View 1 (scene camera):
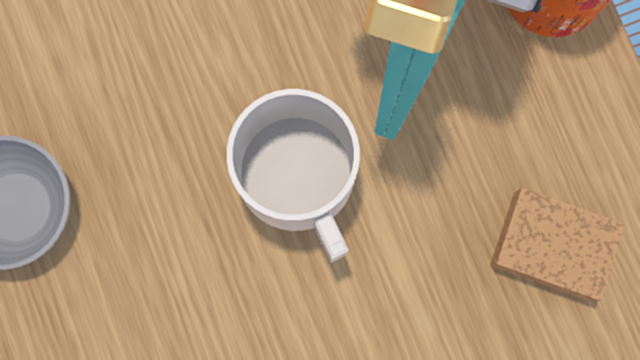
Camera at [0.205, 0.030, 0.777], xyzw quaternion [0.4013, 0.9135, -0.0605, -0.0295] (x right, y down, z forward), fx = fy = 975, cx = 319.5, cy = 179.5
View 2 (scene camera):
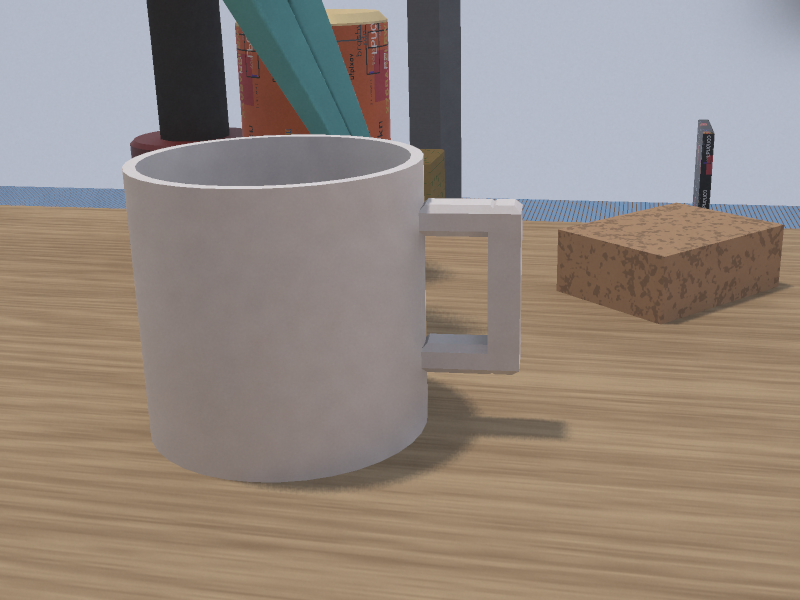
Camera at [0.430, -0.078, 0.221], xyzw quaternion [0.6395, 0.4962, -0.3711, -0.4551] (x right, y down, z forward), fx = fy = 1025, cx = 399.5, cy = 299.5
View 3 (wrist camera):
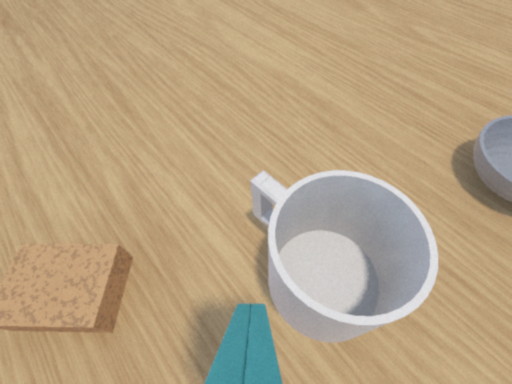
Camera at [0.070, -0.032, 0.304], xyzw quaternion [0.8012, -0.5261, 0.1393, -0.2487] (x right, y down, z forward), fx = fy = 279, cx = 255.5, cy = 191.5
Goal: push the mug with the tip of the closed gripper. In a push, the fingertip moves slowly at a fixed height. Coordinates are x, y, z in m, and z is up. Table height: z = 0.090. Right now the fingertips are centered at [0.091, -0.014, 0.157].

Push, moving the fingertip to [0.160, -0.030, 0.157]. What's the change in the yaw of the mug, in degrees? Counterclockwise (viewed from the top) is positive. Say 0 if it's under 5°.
-27

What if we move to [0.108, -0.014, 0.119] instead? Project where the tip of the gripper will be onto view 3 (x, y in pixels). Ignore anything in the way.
[265, 295]

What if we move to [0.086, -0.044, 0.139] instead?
[303, 350]

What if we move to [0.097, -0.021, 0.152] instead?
[269, 306]

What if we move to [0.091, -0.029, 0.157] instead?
[280, 323]

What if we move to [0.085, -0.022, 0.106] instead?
[264, 339]

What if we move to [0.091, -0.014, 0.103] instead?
[255, 325]

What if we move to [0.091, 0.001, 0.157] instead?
[225, 296]
